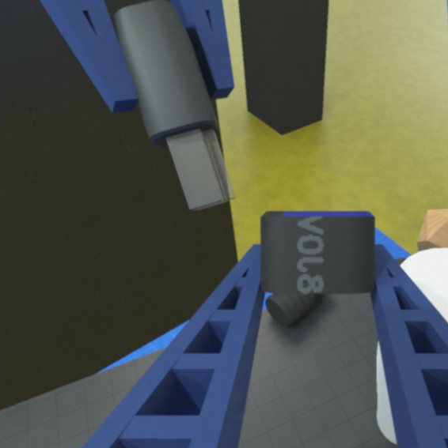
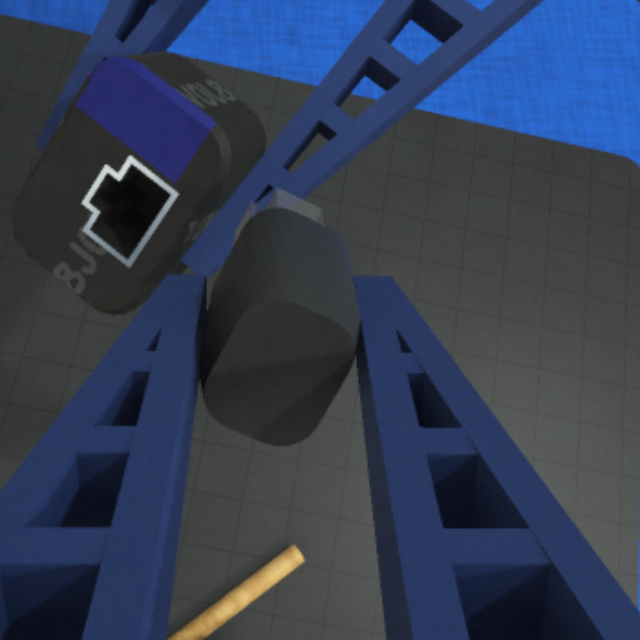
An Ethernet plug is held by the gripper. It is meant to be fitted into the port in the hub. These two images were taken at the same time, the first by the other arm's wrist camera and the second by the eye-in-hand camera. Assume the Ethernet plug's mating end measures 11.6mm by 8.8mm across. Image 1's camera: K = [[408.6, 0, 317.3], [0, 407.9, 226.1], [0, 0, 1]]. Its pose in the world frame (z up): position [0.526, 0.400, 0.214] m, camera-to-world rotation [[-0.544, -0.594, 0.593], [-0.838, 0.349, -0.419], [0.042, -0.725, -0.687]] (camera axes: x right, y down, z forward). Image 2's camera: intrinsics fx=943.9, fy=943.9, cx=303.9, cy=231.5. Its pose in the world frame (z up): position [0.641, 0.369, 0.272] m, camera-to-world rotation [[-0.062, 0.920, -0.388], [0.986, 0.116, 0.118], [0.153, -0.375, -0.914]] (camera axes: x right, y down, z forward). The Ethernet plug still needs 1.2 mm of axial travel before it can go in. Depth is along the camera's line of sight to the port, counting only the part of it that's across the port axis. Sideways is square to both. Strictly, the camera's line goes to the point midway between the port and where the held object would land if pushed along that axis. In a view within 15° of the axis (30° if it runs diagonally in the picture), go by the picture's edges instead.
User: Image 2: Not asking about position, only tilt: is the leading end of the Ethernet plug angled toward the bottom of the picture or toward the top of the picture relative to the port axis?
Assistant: up

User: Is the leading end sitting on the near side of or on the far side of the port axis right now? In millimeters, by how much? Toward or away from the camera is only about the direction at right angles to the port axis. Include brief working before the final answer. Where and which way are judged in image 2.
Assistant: Image 2: leading end at (280, 234), port at (129, 212)
Image 1: leading end at (210, 205), port at (302, 212)
Let g be the gap along the axis, d the offset away from image 2's camera, and s the offset downward in image 2
s ≈ 13.1 mm
In image 2 it looks -16.5 mm out along the axis: 0.48 g + 0.87 d - 0.09 s = -16.5
In image 1 it looks 1.5 mm out along the axis: 1.0 g - 0.02 d - 0.01 s = 1.5
Solving: g = 1.3 mm, d = -18.3 mm
Answer: 18.3 mm to the near side

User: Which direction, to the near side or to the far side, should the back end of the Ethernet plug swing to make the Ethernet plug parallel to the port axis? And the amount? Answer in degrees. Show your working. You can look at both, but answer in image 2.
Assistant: Leading end at (280, 234)
30 mm back along its center line: (279, 332)
If it were straight, that would be at (196, 301)
The difference has a component of 48.6 px to the near side
At about 8.72 px/mm, that's 48.6 / 8.72 = 5.6 mm
Its back end leans asin(5.6 / 30) = 11° that way, so its leading end points to the far side
Answer: 11 deg to the far side

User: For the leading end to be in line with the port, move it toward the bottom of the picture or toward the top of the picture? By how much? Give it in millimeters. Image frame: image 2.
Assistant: 13.1 mm up

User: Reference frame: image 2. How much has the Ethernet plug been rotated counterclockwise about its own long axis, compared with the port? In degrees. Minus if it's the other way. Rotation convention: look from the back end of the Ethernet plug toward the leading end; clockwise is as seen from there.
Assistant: 8

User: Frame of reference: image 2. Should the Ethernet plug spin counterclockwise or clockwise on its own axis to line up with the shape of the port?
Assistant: clockwise
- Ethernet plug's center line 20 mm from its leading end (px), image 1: (179, 113)
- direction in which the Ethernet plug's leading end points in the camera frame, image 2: [-0.02, -0.33, 0.94]
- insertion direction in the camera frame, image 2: [0.26, -0.23, 0.94]
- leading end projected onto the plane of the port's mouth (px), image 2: (282, 232)
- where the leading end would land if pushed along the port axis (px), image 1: (210, 211)

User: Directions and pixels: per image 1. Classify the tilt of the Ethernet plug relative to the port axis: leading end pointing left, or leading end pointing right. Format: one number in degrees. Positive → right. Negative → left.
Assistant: 17

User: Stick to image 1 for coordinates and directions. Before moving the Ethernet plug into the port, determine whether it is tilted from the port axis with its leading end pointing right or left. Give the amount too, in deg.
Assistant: 17 deg right
